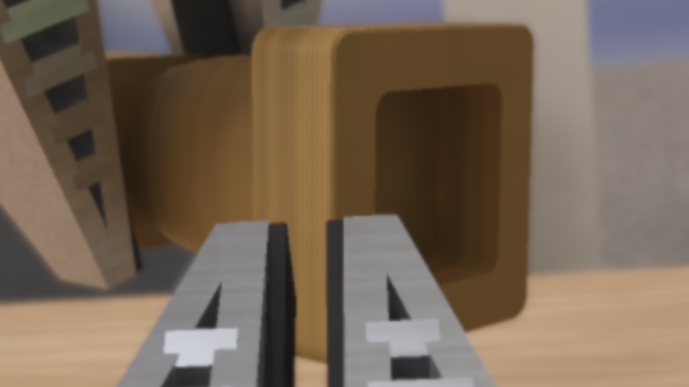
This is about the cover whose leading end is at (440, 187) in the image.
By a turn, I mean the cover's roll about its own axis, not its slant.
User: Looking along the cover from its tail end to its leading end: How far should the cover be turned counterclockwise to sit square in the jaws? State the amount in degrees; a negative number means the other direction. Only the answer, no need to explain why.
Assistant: -17

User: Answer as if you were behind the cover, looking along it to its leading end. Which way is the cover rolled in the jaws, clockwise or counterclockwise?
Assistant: Counterclockwise
